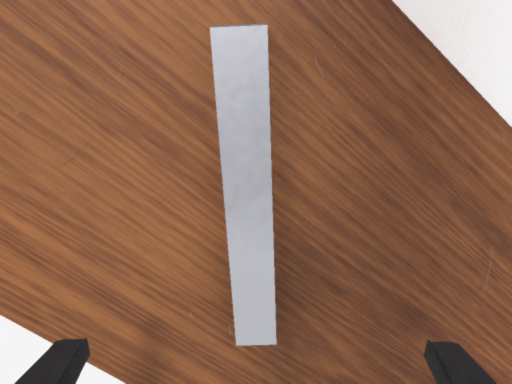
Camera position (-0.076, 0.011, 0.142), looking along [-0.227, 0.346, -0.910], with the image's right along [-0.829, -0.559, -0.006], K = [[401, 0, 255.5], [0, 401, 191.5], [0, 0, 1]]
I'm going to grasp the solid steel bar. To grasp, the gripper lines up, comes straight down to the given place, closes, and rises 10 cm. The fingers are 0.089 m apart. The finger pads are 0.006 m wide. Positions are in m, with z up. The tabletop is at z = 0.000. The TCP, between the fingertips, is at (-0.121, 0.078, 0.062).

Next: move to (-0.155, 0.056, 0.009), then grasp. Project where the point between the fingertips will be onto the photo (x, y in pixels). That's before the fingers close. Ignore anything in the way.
(363, 242)

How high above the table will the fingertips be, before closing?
0.009 m

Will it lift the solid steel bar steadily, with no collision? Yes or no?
No
